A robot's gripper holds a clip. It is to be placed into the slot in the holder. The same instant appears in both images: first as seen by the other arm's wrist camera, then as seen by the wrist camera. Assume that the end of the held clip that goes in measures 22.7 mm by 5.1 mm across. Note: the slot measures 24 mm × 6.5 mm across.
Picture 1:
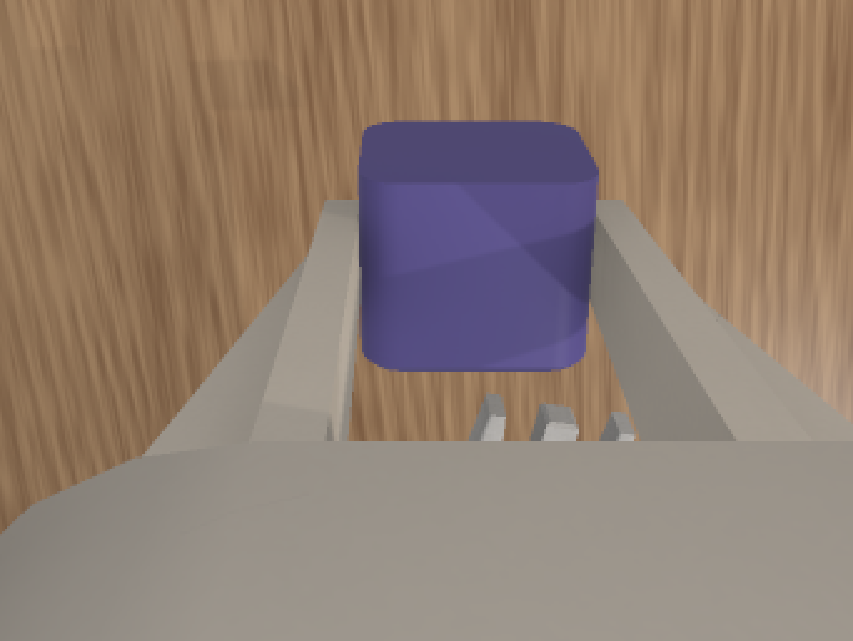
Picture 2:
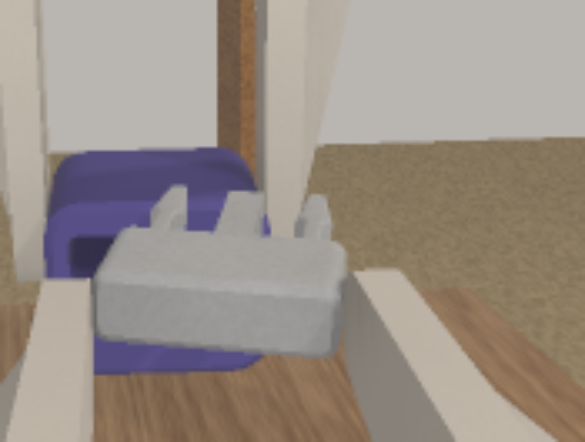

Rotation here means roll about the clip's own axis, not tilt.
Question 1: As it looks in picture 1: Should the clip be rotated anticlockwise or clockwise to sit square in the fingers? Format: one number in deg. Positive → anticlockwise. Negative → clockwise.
-2
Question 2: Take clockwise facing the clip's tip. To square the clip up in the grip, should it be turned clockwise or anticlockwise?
clockwise
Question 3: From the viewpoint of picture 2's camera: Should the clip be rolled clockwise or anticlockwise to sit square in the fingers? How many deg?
anticlockwise, 2 degrees
